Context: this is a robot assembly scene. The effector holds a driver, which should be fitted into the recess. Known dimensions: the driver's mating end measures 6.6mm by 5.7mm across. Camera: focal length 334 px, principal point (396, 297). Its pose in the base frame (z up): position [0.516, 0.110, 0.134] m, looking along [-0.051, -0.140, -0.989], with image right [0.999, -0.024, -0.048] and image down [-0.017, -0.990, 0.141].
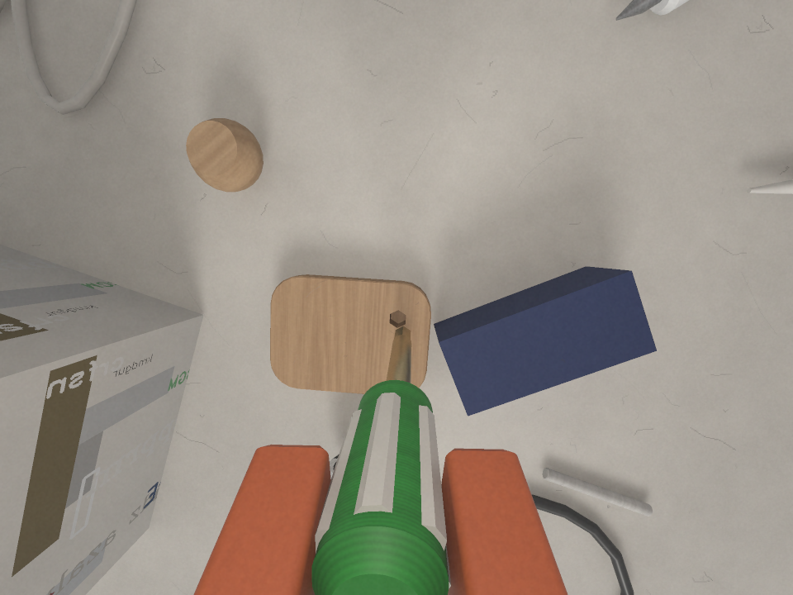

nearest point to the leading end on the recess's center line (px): (397, 320)
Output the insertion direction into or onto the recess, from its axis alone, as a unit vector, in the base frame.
[0.00, 0.00, -1.00]
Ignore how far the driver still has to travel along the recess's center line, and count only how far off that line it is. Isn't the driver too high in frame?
No
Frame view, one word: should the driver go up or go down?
up
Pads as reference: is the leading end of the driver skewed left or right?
right
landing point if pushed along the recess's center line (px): (403, 332)
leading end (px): (403, 334)
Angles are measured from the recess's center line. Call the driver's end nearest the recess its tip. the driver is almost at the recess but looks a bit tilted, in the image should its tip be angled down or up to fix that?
its tip should be angled down.
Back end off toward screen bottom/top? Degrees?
Toward screen bottom, 5°
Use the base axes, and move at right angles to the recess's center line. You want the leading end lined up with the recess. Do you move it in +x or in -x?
-x
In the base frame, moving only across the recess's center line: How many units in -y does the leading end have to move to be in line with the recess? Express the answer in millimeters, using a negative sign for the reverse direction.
-5.3
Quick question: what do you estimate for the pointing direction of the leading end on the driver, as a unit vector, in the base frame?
[0.01, 0.09, -1.00]
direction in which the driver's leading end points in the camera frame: [0.05, -0.23, 0.97]
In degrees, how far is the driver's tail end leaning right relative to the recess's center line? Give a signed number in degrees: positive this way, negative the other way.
0
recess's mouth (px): (397, 319)
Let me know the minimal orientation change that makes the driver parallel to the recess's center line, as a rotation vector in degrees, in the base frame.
[-5, 0, 0]
